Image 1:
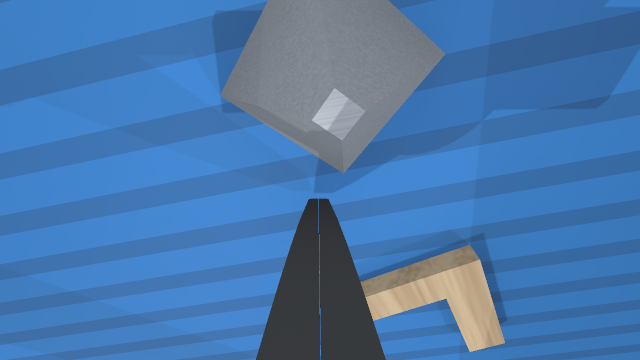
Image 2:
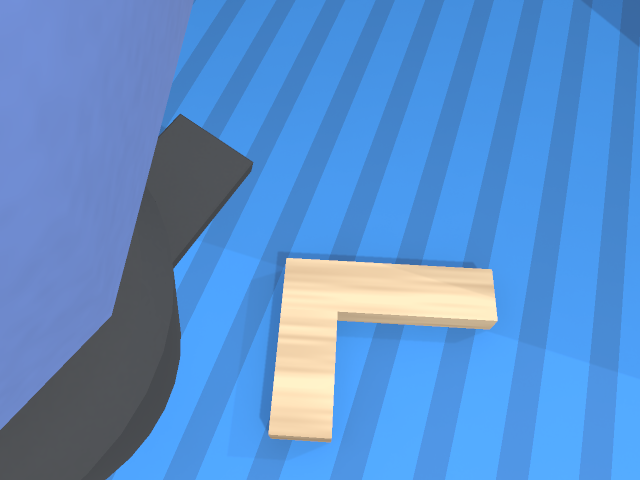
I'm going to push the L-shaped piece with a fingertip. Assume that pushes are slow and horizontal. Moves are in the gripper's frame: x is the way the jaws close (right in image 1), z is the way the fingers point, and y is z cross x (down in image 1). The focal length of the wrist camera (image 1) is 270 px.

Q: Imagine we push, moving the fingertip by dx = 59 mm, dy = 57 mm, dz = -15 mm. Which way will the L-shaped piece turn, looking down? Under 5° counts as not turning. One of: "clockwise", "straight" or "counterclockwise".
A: straight

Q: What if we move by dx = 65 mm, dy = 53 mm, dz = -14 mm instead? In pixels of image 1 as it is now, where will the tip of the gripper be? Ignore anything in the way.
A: (440, 284)
